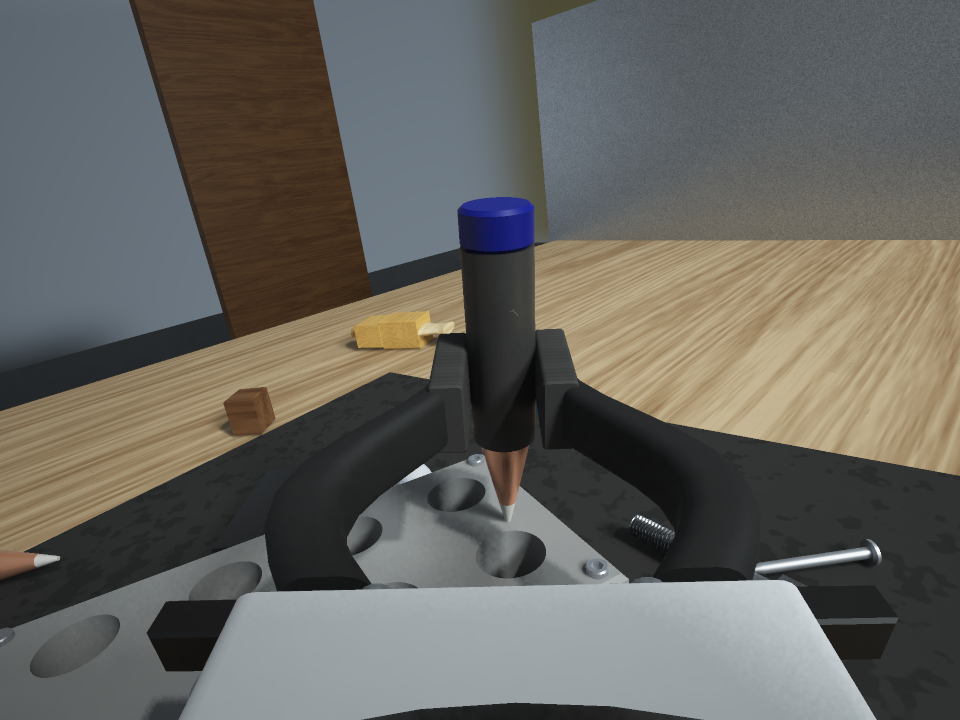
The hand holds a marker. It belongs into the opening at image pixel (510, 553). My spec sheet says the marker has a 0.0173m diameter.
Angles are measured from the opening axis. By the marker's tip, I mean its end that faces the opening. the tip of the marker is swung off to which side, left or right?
left
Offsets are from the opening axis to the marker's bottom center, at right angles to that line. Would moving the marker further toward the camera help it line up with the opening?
Yes
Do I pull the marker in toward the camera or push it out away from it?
Pull it in toward the camera, 14.7 mm.
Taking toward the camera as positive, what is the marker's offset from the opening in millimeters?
-14.7 mm
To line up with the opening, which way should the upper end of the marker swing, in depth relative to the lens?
Away from the lens
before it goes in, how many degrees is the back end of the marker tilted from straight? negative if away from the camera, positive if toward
+7°
